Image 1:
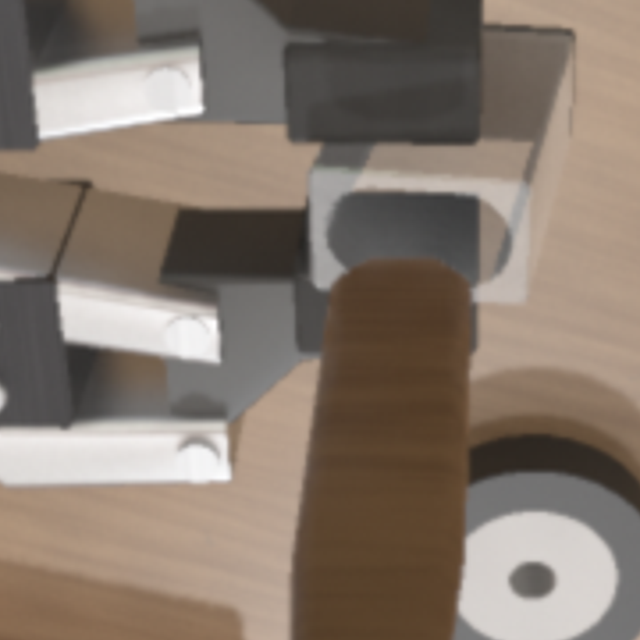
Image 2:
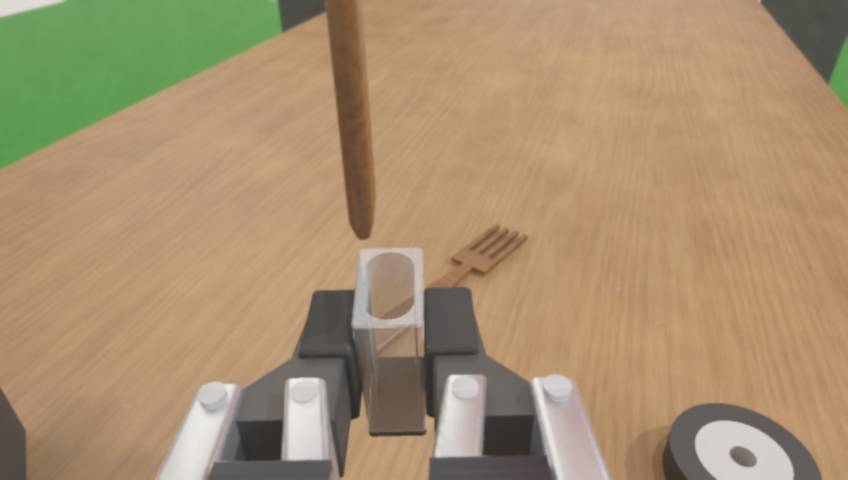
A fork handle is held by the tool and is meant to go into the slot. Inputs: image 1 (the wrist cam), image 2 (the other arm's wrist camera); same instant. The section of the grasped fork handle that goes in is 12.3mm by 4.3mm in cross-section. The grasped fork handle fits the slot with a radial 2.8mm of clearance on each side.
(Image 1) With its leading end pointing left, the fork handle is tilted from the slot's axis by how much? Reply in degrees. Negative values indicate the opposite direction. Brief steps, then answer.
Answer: Leading end at (402,270)
30 mm back along its center line: (386,458)
If it were straight, that would be at (332,454)
The difference has a component of 51.8 px right
At about 13.15 px/mm, that's 51.8 / 13.15 = 3.9 mm
Its rear end leans asin(3.9 / 30) = 7° that way, so its leading end points left
Final answer: 7
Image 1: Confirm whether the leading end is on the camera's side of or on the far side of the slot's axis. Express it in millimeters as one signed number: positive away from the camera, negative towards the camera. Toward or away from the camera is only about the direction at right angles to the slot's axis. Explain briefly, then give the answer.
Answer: Image 1: leading end at (402,270), slot at (417,238)
Image 2: leading end at (364,228), slot at (389,283)
Let g be the gap along the axis, d the offset away from image 1's camera, and s the offset to the right in image 1
s ≈ -0.2 mm
In image 1 it looks 3.1 mm out along the axis: 0.48 g + 0.88 d = 3.1
In image 2 it looks 10.2 mm out along the axis: 0.69 g - 0.3 d + 0.66 s = 10.2
Solving: g = 13.3 mm, d = -3.8 mm
Final answer: -3.8
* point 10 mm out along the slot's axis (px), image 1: (398,288)
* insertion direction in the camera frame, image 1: [0.18, -0.57, 0.80]
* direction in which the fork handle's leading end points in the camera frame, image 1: [0.04, -0.58, 0.81]
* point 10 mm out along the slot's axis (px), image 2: (385,245)
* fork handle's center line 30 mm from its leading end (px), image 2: (349,58)
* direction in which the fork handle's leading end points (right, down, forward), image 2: [0.02, 0.83, 0.56]
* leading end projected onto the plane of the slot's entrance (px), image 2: (370,280)
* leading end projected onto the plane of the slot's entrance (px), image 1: (428,204)
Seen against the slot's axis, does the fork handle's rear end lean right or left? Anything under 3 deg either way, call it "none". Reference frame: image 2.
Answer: none
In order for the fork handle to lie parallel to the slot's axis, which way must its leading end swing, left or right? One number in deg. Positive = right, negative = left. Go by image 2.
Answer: 1
